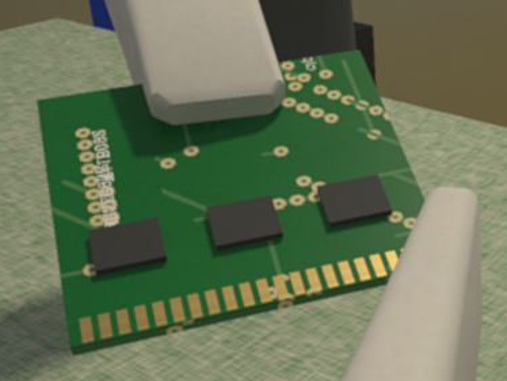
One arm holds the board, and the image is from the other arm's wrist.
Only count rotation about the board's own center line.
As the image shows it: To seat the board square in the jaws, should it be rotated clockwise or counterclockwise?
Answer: clockwise

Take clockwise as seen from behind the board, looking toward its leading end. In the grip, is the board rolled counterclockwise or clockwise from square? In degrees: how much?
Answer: clockwise, 5°

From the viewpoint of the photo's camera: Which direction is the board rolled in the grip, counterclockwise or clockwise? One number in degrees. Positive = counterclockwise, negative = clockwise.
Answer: 5
